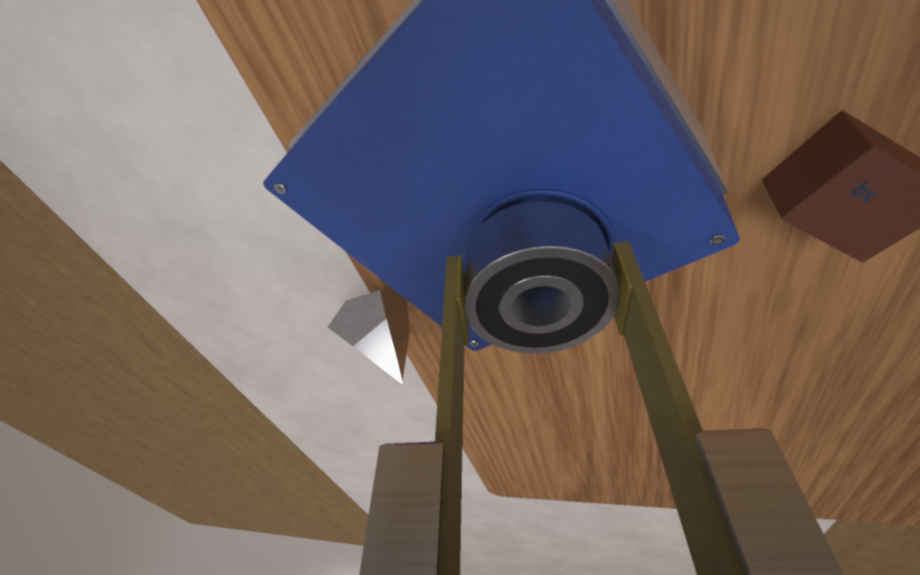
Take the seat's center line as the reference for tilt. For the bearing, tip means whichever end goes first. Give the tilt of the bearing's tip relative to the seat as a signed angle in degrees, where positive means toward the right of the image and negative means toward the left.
-9°
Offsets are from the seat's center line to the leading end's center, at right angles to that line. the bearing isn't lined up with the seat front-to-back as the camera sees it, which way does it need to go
back, away from the camera
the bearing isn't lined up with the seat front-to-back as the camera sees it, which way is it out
forward, toward the camera
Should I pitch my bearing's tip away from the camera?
No.
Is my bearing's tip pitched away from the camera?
Yes.
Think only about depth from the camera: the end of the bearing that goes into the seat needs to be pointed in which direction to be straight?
Toward the camera
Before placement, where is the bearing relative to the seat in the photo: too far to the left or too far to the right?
It's too far to the left.
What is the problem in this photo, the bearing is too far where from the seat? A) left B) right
A
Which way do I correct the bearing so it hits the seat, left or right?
right
